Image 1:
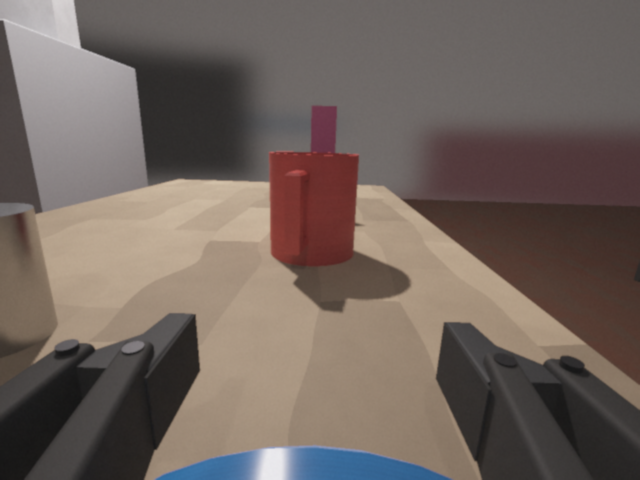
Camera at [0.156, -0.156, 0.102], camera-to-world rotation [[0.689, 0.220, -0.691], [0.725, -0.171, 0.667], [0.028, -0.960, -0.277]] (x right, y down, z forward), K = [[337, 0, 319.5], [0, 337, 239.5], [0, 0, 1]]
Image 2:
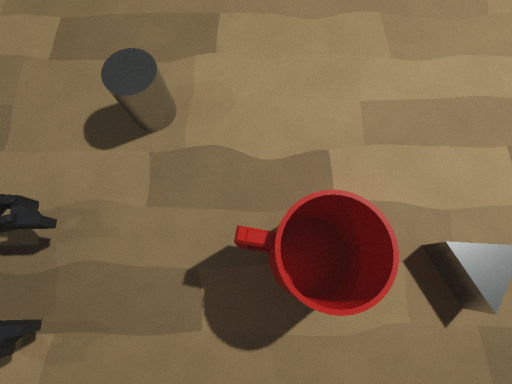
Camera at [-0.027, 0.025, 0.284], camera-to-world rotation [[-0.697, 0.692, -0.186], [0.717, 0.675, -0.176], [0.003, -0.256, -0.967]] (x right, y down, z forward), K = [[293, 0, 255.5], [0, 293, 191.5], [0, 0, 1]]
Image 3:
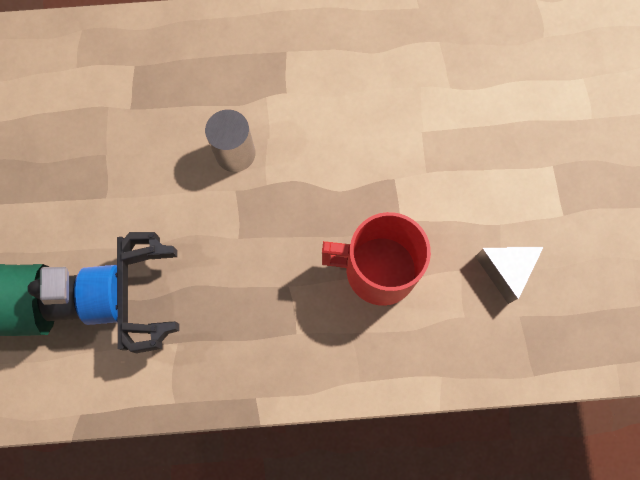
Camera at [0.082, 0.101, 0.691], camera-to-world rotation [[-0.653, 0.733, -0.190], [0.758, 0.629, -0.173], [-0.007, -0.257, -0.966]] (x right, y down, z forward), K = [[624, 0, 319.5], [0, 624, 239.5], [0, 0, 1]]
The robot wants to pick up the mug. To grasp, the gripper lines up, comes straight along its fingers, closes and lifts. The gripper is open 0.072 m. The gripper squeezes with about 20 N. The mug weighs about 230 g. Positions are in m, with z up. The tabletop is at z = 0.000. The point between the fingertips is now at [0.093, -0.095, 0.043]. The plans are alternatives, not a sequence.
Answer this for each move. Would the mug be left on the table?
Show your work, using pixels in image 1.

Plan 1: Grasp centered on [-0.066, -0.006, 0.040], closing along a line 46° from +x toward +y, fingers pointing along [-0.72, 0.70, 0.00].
Open fingertips: [218, 219] and [308, 222]
Their height above the table: 0.040 m
Way in: clear.
The fingers overlap it by 0.021 m from their tips.
Width at the pads: 0.014 m
Once gripped, the pads press on it head-on.
Weight: about 230 g
Center of mass: [311, 212]
The pads can hold that.
Answer: No.

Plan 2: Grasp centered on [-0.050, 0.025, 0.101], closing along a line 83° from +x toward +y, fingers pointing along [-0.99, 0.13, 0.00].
Open fingertips: [265, 143] and [341, 145]
Their height above the table: 0.101 m
Way in: a finger hits the mug at [351, 155].
Answer: Yes.

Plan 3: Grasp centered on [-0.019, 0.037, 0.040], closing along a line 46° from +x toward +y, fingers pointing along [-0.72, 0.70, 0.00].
Open fingertips: [296, 223] and [387, 226]
Their height above the table: 0.040 m
Way in: a finger hits the mug at [294, 240].
Answer: Yes.

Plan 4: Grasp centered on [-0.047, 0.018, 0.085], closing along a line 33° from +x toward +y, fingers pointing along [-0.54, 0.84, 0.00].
Open fingertips: [258, 162] and [347, 166]
Their height above the table: 0.085 m
Way in: clear.
The fingers overlap it by 0.023 m from their tips.
Width at the pads: 0.012 m
Once gripped, the pads press on it head-on.
Weight: about 230 g
Center of mass: [311, 212]
The pads can hold that.
Answer: No.

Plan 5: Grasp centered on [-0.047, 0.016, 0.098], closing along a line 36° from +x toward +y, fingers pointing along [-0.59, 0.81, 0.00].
Open fingertips: [255, 145] and [347, 148]
Their height above the table: 0.098 m
Way in: clear.
Between the pads: nothing. They close 0.006 m short of it.
Answer: Yes.
